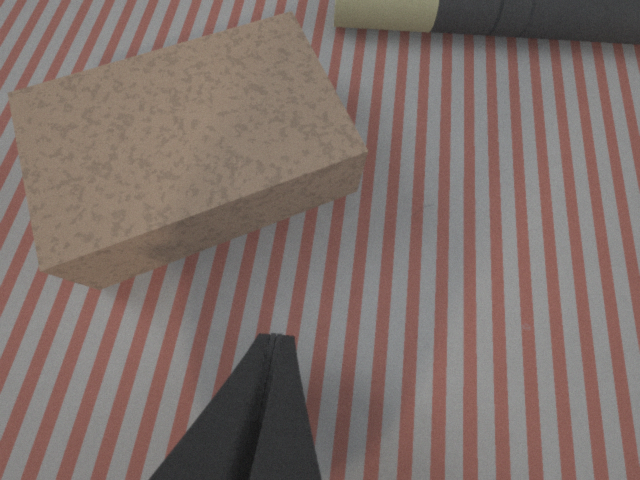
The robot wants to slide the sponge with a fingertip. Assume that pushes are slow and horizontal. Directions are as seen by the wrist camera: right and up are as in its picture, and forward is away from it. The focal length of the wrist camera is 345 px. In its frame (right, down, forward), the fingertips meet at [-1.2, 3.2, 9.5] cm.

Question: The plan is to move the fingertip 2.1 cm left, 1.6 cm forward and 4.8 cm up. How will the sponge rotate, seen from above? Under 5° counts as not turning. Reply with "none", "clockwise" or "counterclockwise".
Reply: none

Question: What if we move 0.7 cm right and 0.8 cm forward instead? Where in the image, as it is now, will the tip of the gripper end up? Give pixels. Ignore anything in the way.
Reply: [303, 346]

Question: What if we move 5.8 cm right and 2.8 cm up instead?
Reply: [485, 253]
